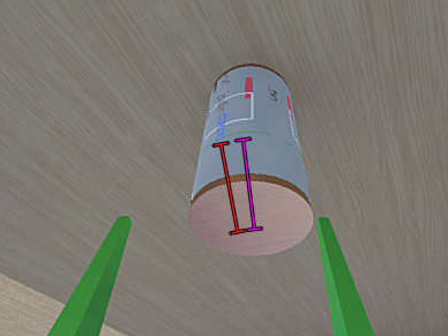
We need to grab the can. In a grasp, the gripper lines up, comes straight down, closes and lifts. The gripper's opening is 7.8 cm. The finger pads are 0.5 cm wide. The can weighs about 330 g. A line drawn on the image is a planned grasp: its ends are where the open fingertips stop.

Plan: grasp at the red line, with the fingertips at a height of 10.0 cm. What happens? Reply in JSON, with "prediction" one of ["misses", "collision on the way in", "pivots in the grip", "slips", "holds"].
{"prediction": "holds"}
